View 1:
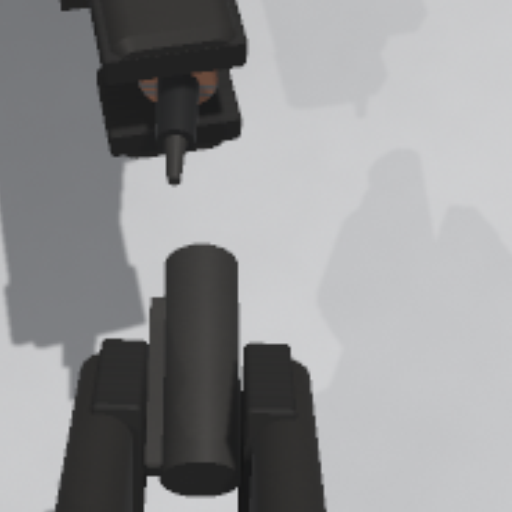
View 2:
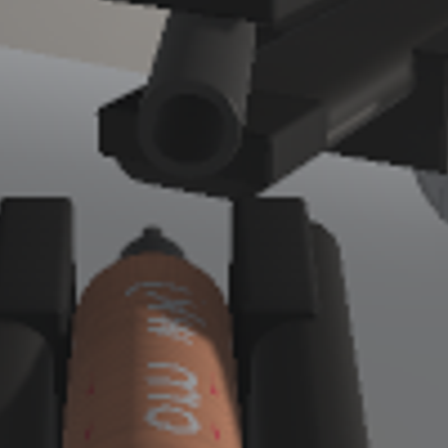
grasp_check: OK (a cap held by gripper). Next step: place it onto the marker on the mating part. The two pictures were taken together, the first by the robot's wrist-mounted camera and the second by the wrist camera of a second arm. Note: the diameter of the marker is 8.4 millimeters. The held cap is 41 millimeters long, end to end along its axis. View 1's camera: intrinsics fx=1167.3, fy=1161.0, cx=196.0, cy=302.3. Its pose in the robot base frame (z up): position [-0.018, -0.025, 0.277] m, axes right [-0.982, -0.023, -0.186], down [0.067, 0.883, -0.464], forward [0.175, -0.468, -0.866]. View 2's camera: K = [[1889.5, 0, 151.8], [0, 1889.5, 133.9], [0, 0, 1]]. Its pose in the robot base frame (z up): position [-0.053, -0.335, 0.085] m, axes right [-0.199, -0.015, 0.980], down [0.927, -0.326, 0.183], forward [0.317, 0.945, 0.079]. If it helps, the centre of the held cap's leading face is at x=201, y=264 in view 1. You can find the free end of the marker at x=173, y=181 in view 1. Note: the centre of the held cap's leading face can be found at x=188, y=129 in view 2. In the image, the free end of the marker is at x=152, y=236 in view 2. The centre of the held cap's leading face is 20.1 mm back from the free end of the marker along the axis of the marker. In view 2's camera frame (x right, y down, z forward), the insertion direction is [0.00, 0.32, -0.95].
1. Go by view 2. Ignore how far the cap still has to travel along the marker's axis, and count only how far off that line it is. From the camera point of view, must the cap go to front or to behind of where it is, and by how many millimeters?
To behind, 5 mm
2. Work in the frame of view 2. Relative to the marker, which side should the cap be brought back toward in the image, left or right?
Left
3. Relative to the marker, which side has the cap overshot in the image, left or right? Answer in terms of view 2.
Right
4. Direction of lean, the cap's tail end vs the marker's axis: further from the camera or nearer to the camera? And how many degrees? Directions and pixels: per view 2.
nearer, 1.0°
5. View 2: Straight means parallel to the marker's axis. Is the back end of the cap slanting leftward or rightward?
It slants rightward.
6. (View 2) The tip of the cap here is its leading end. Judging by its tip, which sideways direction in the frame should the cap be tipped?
Right
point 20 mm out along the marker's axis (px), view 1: x=169, y=275
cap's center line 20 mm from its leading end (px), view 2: x=200, y=76
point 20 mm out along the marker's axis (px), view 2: x=152, y=173
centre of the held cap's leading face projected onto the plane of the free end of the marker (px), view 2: x=191, y=189
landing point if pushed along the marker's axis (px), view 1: x=204, y=169
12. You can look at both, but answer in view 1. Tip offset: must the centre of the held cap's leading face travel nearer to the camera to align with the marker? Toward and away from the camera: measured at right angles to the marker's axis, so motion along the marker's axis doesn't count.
no
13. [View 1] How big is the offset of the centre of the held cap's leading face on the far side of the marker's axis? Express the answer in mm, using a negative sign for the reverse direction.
-4
